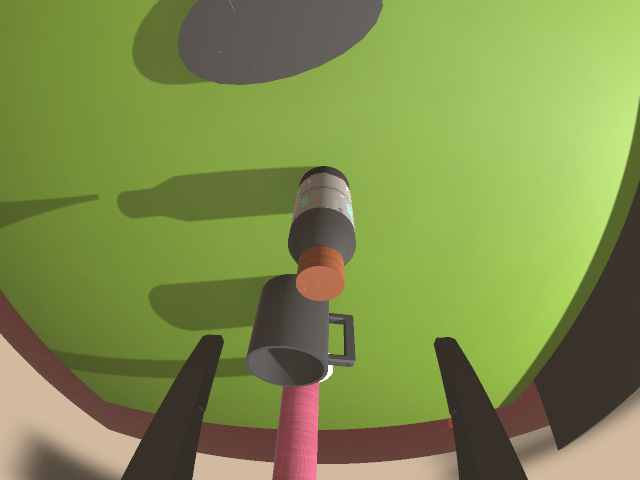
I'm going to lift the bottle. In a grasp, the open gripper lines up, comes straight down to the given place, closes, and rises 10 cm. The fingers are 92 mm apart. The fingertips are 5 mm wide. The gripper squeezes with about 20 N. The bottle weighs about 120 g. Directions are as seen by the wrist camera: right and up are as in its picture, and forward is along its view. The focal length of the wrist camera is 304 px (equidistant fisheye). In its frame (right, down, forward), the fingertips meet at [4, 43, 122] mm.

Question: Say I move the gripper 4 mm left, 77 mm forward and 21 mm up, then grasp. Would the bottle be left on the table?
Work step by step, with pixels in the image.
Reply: Open fingertips: [251, 272] and [388, 273]
Their height above the table: 98 mm
Way in: clear.
The fingers overlap it by 24 mm from their tips.
They meet a corner or a slope.
That's too steep for friction to hold.
Answer: Yes.
